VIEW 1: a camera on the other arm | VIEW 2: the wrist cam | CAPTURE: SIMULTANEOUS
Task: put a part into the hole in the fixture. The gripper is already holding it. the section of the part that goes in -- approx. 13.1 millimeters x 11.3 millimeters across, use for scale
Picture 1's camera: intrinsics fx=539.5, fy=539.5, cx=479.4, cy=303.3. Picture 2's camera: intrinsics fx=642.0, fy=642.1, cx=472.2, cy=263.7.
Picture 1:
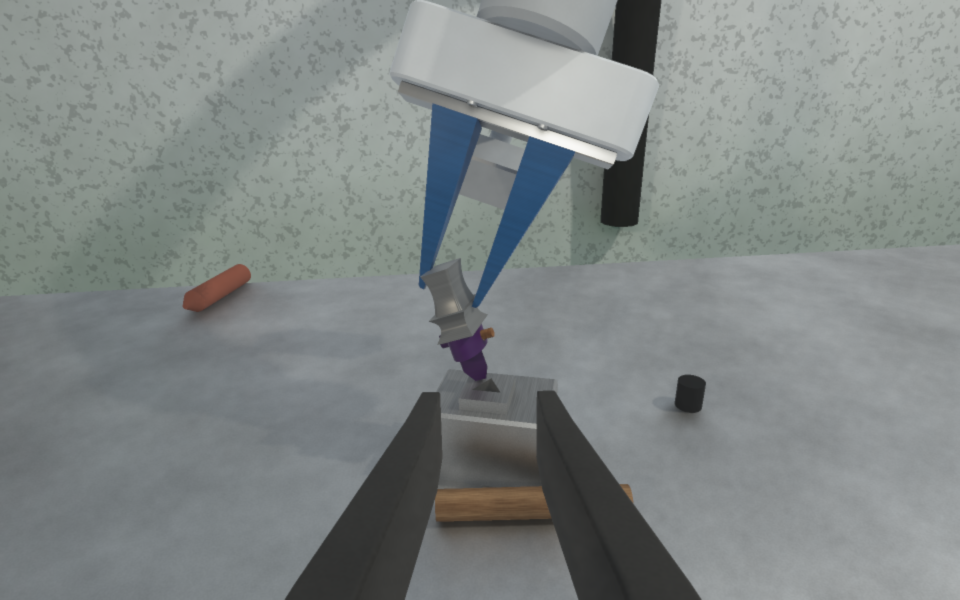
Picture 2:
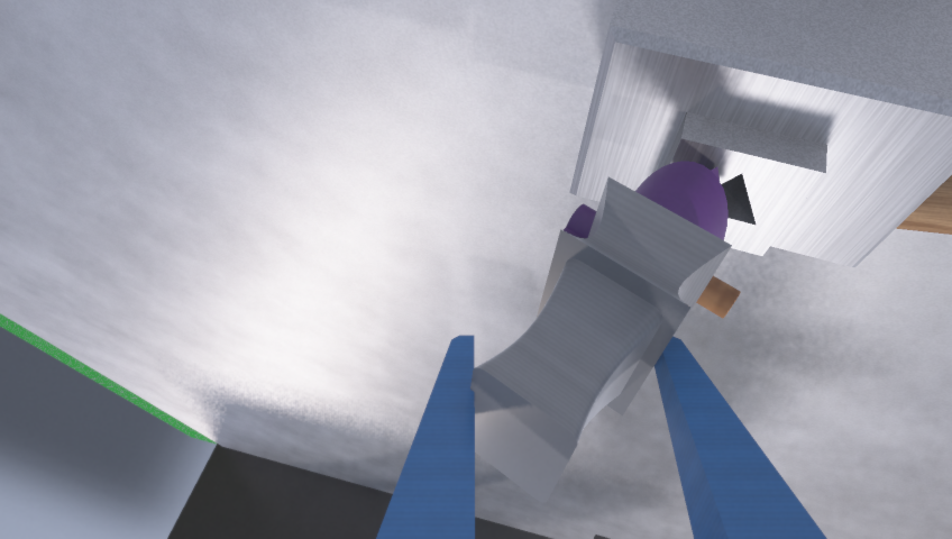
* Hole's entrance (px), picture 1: x=488, y=386
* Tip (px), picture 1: x=481, y=378
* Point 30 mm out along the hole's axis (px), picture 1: x=487, y=332
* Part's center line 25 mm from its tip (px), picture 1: x=465, y=333
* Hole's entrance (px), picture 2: x=725, y=202
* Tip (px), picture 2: x=710, y=180
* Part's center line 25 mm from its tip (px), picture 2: x=642, y=269
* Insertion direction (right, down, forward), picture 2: [0.30, -0.82, 0.49]
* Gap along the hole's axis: 1 mm
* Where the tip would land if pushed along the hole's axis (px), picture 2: x=711, y=176
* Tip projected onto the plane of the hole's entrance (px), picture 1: x=481, y=380
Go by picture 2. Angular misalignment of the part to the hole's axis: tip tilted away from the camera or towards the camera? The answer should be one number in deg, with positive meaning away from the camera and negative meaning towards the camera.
11
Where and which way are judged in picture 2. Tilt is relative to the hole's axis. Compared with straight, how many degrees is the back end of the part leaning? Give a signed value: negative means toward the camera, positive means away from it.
-11°
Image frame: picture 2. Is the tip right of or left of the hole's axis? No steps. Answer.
Left
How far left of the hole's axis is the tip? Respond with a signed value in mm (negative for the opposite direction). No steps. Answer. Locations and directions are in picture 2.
3
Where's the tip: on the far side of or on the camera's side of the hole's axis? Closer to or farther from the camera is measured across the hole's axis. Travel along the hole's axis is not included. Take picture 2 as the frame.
Camera's side
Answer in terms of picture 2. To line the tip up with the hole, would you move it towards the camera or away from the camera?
Away
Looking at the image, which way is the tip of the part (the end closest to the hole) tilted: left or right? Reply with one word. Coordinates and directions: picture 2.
right
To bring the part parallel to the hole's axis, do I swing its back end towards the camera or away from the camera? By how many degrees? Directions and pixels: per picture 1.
Towards, 11 deg
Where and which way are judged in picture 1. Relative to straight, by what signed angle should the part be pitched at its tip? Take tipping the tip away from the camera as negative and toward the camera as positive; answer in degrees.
-11°
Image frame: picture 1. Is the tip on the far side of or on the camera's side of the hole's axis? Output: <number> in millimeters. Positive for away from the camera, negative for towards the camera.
7
